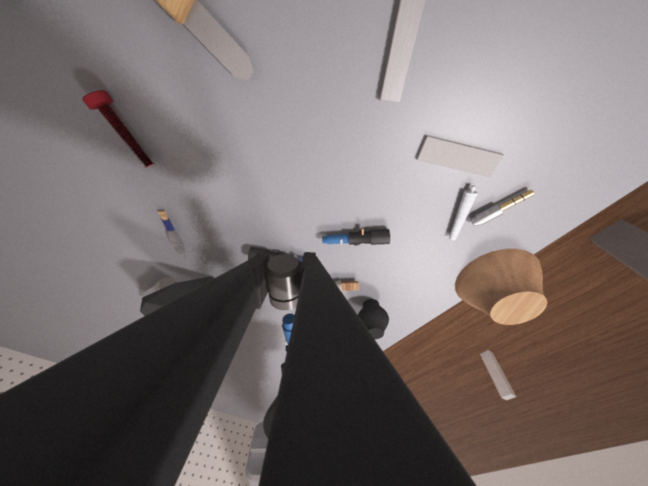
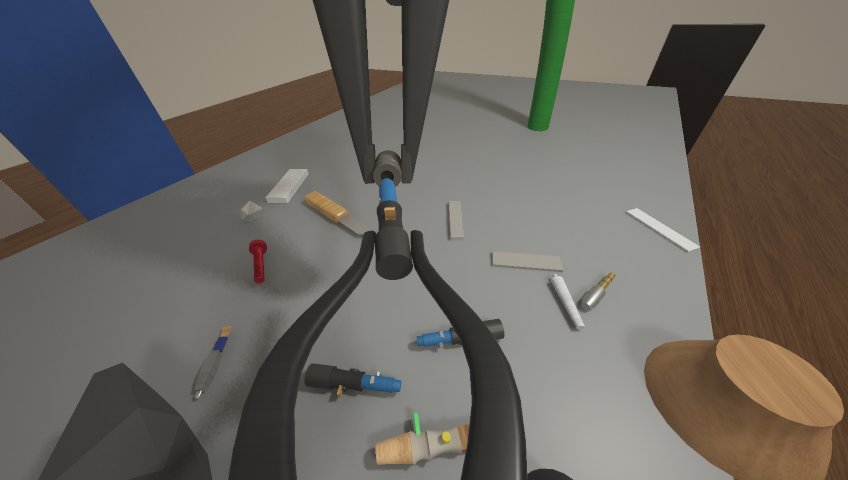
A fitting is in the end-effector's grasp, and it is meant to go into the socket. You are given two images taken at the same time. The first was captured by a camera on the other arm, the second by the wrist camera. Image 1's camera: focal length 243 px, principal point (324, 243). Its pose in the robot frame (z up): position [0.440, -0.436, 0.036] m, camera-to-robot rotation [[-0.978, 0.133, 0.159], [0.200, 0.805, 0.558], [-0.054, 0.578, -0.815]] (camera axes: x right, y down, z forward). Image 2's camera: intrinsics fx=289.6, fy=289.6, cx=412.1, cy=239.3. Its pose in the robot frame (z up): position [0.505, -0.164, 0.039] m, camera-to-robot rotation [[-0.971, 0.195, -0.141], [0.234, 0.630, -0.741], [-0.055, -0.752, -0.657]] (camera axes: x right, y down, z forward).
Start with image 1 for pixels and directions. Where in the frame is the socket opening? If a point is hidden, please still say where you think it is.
(286, 297)
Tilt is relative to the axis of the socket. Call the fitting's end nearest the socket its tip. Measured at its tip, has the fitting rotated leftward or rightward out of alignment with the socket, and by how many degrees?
Leftward, 5°
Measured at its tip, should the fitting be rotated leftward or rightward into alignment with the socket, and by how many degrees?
Rightward, 5°
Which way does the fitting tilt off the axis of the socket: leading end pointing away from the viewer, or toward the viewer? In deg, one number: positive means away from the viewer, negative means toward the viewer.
-2
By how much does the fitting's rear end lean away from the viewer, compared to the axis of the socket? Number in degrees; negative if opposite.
2
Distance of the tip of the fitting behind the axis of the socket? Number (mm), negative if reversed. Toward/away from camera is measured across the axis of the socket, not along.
-2
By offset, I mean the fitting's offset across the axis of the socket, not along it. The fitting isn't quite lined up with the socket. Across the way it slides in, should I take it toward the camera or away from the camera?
away
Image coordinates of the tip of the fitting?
(289, 318)
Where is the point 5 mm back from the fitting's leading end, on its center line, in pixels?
(290, 324)
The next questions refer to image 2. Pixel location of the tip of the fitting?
(386, 183)
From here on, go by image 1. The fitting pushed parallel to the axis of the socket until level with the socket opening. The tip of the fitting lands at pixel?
(287, 300)
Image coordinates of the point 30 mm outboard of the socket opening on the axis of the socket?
(290, 332)
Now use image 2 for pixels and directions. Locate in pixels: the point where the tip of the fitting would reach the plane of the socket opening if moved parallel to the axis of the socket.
(387, 173)
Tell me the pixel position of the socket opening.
(387, 176)
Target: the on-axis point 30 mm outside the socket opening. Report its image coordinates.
(385, 199)
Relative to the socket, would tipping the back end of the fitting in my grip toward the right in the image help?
No
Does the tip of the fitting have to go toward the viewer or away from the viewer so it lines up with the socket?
Away
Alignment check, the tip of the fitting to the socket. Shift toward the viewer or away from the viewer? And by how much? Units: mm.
Away, 2 mm
